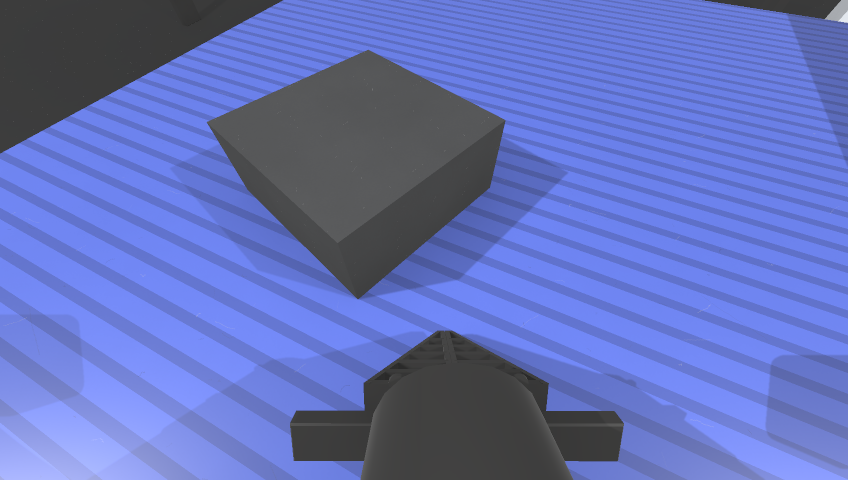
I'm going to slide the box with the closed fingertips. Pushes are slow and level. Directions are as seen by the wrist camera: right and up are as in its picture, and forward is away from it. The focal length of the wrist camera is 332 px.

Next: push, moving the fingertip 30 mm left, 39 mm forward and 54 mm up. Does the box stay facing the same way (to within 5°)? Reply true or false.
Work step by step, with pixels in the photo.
The push goes from [444, 341] to [387, 226].
In the photo, it goes mostly up.
The center of mass is at [363, 158]. Projected to the push's height, it's at [367, 179].
The push's line passes through the center of mass.
Pushing up, through the center of mass, slides it with almost no turn.
Answer: true
